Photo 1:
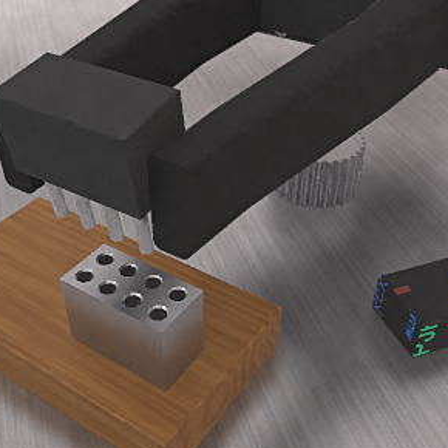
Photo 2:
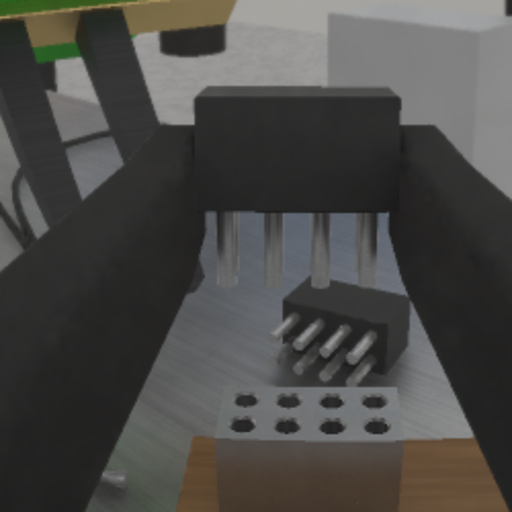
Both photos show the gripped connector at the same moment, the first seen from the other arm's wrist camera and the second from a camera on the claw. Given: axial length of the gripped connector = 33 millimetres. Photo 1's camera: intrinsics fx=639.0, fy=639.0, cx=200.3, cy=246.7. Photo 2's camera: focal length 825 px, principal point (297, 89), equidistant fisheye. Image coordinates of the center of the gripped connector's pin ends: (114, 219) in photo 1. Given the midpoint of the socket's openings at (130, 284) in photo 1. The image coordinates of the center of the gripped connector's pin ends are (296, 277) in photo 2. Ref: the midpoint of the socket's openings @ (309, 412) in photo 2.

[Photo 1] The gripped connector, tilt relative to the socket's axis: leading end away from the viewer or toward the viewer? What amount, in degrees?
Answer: away, 5 deg

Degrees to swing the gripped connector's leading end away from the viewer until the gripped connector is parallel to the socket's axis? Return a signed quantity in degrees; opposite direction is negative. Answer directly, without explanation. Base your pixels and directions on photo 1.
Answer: -5

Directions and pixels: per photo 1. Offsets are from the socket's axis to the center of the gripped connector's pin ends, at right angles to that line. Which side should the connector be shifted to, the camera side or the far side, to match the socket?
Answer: The far side, 6 mm.

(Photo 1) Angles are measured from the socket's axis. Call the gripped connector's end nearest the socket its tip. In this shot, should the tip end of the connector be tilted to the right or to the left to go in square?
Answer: It should be tilted to the left.

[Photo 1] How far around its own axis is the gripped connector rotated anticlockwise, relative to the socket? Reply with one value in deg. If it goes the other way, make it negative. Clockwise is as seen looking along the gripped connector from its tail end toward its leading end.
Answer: 2

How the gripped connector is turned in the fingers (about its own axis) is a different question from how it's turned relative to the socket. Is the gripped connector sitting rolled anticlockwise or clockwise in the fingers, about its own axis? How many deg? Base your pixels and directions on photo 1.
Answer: 0 deg

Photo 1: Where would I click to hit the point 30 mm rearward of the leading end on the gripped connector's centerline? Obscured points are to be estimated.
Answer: (84, 104)

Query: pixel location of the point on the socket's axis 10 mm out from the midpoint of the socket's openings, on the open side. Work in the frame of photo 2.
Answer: (310, 367)

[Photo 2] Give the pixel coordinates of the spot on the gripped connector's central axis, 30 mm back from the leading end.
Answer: (297, 108)

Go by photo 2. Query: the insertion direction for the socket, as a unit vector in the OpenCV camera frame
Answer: [0.00, 0.97, 0.23]

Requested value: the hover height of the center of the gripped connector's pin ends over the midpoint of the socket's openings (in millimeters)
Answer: 25 mm

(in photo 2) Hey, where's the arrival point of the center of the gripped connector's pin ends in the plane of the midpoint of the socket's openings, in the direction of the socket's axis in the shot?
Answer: (296, 396)

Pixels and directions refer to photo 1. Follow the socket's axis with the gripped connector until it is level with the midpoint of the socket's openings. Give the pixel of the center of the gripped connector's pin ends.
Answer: (124, 300)

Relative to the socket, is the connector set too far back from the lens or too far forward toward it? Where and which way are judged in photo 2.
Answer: Too far back from the lens, 5 mm.

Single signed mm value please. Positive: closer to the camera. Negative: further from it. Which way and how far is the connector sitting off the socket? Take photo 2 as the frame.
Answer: -5

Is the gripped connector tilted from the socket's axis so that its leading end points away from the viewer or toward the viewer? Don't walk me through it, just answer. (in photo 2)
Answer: toward

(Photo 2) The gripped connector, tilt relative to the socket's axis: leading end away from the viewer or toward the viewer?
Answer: toward
